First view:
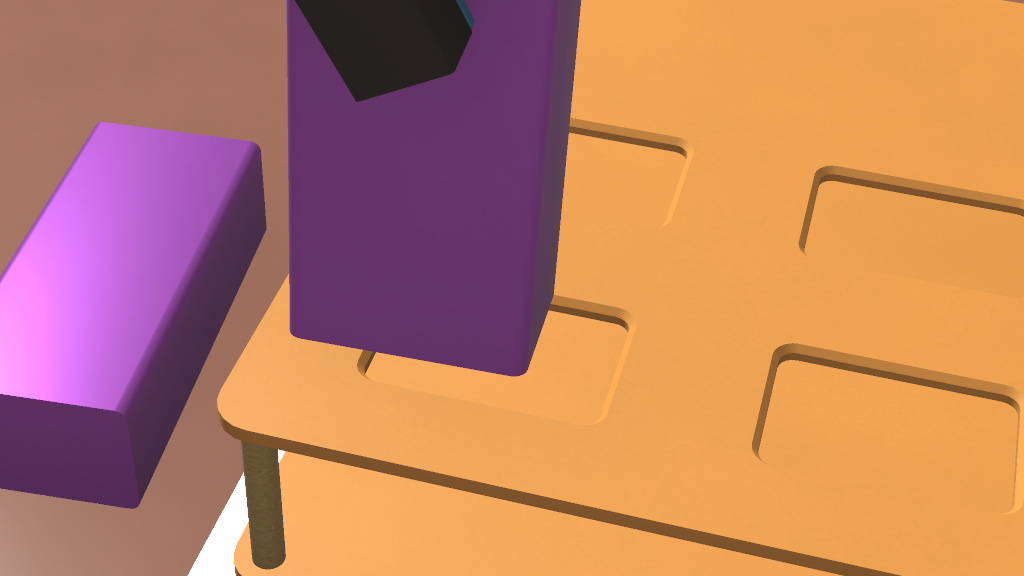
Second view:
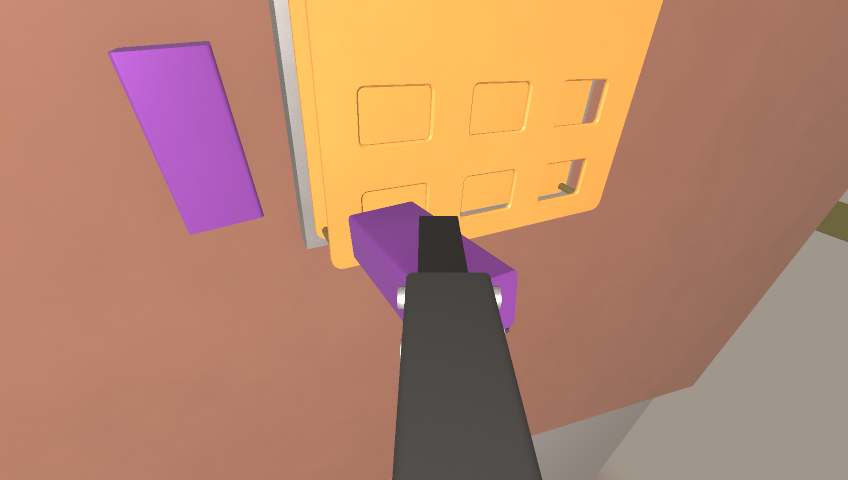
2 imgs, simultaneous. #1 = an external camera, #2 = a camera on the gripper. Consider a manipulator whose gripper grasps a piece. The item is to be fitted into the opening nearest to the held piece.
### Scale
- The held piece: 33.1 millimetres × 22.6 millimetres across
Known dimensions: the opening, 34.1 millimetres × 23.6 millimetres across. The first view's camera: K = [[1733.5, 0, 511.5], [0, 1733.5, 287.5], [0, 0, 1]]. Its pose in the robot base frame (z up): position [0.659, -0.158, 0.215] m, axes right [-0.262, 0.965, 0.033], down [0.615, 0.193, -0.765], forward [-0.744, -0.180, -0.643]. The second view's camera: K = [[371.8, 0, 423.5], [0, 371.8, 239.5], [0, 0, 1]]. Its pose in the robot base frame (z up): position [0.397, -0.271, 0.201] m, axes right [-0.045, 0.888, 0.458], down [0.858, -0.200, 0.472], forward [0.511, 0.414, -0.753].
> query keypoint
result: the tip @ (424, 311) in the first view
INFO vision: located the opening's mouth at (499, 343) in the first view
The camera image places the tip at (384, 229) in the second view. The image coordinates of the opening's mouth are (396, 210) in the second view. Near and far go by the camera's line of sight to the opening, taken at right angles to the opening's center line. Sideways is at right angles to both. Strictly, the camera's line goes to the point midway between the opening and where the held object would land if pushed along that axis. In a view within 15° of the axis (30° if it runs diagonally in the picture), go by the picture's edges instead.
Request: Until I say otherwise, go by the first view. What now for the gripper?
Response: Swing the piece's back end 6° toward the camera, pivoting on its tip. Turn it 3° clockwise, as seen from its back end. Move the piece 11 mm right and 2 mm away from the camera. Then slide it straight in.
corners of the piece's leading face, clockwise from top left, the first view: (334, 249), (556, 287), (524, 378), (285, 336)
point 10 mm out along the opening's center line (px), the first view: (501, 290)
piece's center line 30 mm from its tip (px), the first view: (433, 121)
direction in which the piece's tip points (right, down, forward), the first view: [-0.06, 0.83, 0.56]
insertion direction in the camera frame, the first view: [-0.03, 0.76, 0.64]
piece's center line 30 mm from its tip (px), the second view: (412, 255)
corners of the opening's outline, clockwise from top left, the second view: (362, 194), (428, 183), (426, 225), (364, 238)
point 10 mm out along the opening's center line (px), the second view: (405, 219)
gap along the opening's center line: 8 mm
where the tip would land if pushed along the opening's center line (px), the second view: (378, 222)
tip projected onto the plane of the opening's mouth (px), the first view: (424, 351)

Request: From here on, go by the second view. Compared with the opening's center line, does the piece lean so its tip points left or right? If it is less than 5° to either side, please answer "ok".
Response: ok

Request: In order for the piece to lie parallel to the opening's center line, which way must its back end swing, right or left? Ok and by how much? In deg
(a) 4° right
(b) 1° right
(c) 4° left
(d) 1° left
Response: c
